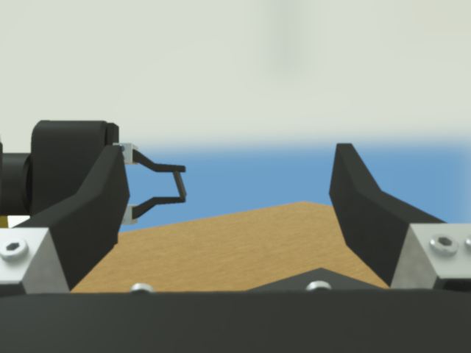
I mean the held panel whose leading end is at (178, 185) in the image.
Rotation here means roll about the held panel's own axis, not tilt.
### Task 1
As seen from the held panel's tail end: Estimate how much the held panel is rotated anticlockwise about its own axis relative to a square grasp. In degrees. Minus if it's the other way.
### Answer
-18

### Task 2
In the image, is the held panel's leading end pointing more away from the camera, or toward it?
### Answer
Toward

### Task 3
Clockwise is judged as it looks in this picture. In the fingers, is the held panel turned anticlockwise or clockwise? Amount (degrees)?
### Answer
18° anticlockwise

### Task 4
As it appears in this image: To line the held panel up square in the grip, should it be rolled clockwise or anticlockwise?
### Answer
Clockwise
